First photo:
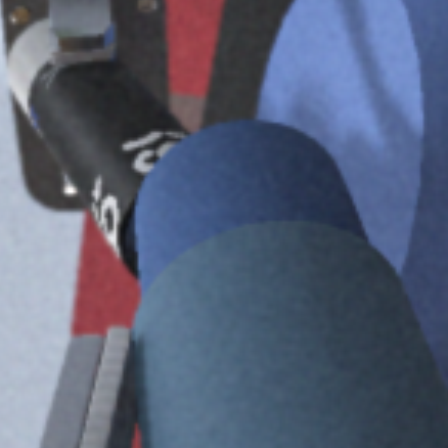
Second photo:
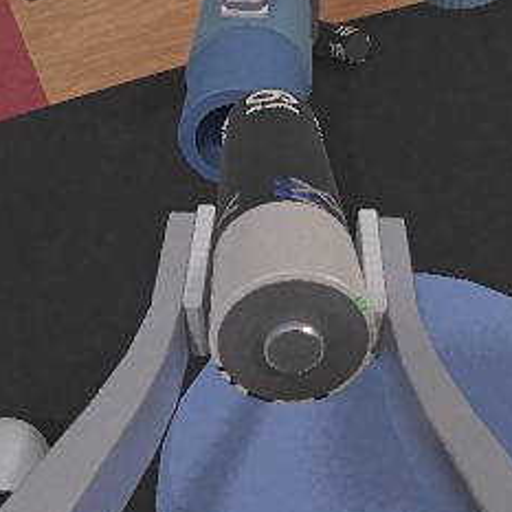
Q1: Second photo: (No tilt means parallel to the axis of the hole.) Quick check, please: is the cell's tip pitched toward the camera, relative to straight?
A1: No

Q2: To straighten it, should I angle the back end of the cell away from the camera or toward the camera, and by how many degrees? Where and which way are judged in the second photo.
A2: Away from the camera, 17 degrees

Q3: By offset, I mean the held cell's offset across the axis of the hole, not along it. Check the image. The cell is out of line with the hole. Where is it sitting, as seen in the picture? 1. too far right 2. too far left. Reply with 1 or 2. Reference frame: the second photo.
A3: 1

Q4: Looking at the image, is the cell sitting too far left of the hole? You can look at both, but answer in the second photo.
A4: No

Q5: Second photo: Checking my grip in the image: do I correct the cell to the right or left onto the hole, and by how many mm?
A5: Left, 6 mm

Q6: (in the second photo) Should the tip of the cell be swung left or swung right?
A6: It should be swung right.

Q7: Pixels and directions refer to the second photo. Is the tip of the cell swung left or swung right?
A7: It's swung left.

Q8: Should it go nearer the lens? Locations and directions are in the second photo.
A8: No

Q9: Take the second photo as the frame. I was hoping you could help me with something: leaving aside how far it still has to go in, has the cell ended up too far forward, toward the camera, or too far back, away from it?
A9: forward
